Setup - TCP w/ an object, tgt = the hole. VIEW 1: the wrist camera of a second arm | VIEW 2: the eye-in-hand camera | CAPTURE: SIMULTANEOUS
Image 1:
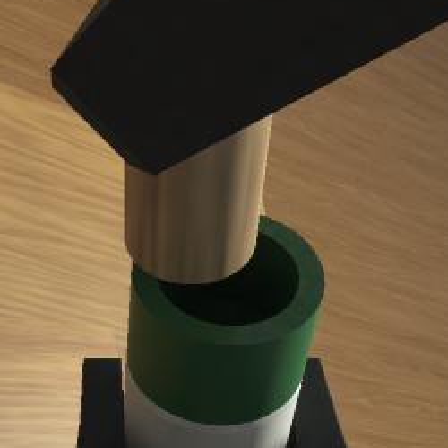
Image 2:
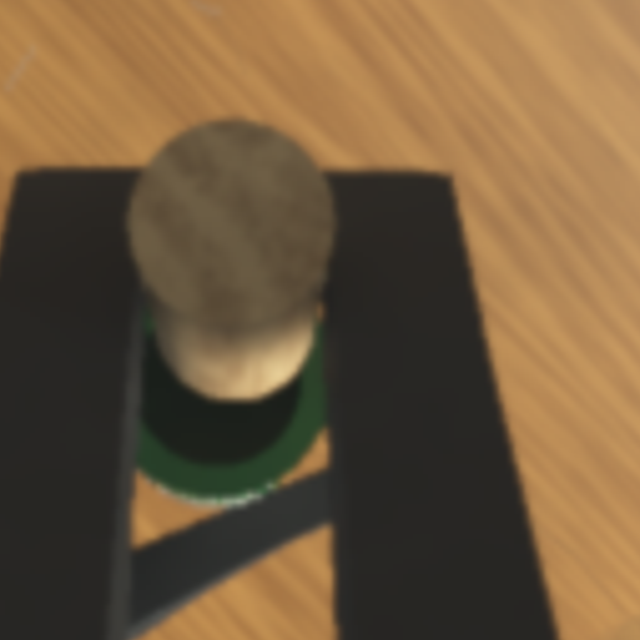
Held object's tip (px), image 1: (190, 237)
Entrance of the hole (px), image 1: (227, 273)
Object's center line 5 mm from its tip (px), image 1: (193, 177)
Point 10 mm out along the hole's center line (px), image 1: (246, 150)
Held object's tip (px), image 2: (234, 316)
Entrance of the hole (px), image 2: (217, 376)
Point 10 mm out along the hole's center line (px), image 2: (218, 363)
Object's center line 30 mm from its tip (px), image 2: (231, 231)
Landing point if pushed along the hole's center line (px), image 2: (234, 318)
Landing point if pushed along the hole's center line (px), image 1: (188, 252)
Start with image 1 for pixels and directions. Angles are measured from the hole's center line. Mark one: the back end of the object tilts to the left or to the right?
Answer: left
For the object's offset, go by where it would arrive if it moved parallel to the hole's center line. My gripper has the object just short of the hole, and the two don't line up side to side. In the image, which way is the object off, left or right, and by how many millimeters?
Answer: Left, 2.8 mm
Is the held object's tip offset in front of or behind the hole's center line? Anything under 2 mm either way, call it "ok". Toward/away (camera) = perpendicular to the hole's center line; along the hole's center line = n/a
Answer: ok
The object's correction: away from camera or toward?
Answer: Toward the camera.
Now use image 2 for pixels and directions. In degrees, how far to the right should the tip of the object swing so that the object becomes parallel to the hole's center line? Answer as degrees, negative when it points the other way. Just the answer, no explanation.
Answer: -1.1
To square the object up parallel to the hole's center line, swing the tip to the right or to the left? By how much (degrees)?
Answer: Left, 1.1°
